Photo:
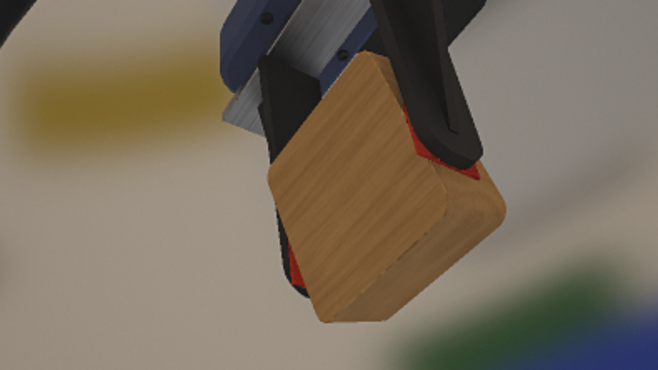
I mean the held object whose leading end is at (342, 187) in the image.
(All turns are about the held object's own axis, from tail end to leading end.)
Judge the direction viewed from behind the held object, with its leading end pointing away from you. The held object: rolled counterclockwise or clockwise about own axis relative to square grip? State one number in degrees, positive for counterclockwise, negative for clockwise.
0
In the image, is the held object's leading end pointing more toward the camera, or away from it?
Toward
